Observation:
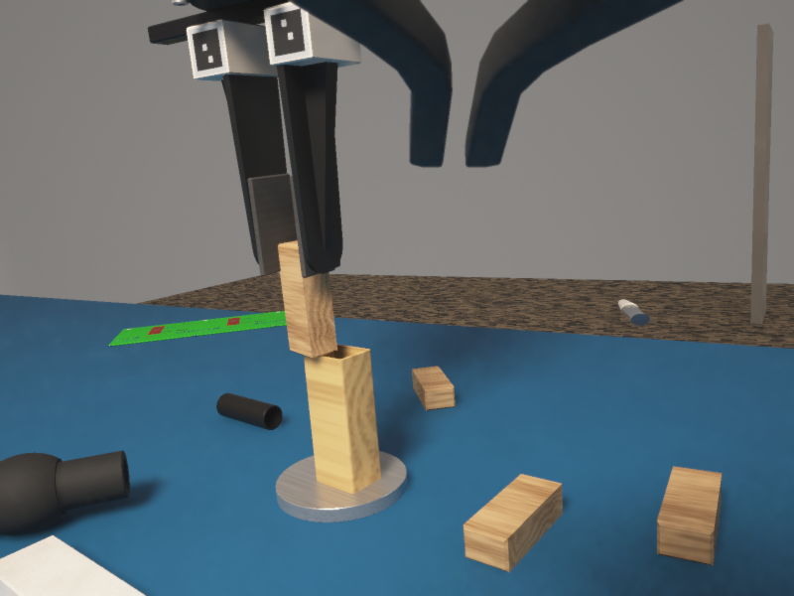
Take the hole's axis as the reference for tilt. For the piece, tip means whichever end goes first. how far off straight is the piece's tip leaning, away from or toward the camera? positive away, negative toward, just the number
+3°
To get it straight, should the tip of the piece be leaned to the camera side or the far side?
Lean it 3° to the camera side.
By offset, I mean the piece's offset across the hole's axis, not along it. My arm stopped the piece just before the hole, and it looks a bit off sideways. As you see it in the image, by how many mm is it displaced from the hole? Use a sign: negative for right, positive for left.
+8.6 mm
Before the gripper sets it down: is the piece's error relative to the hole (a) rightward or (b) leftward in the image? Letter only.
b
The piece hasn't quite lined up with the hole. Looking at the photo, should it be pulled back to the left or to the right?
It should be pulled back to the right.
